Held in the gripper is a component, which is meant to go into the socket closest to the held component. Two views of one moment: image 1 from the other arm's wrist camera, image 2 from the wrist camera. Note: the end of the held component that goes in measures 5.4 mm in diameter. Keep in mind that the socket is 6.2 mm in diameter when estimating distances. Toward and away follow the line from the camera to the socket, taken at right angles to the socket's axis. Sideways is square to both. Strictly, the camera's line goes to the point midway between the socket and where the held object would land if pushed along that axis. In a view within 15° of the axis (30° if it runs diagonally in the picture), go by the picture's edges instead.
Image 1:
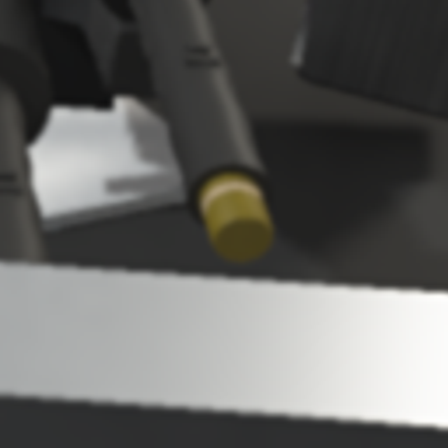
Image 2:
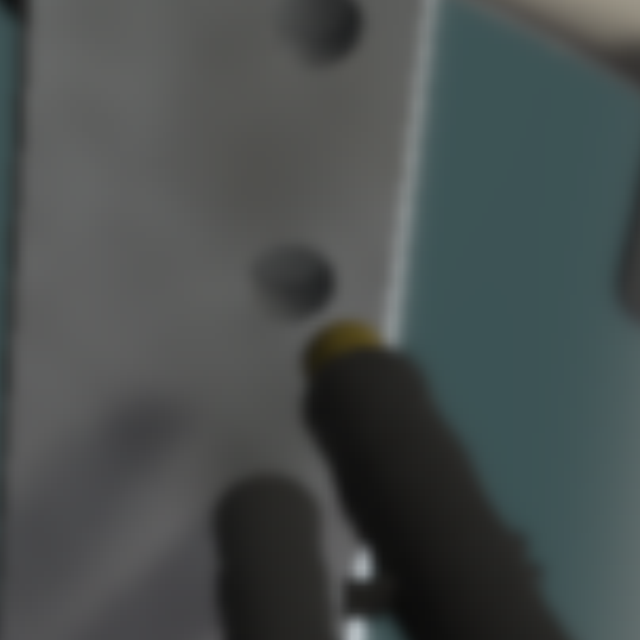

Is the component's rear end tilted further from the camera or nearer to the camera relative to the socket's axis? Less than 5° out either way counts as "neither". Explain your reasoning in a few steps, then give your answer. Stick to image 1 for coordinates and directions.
Tip at [243, 240]
30 mm back along its center line: [183, 55]
If it were straight, that would be at [176, 92]
The difference has a component of 32.9 px nearer to the camera
At about 8.08 px/mm, that's 32.9 / 8.08 = 4.1 mm
Its rear end leans asin(4.1 / 30) = 8° that way, so its tip points further from the camera
Answer: Nearer
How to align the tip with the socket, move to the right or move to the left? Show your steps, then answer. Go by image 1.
Tip at [243, 240], socket at [254, 359]
Gap along the axis ≈ 14.2 mm
Pushed straight in, it lands at [288, 339]
Its miss has a component of 38.8 px to the right
Scale that way ≈ 12.84 px/mm
Offset = 38.8 / 12.84 = 3.0 mm
Answer: Left
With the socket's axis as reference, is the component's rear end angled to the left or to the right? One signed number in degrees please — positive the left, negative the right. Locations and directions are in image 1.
-4
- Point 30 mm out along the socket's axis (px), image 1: [178, 170]
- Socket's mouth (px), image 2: [290, 283]
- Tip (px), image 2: [342, 355]
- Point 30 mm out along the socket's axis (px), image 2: [325, 523]
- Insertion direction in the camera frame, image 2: [-0.01, -0.35, 0.94]
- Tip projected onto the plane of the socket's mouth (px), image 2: [324, 256]
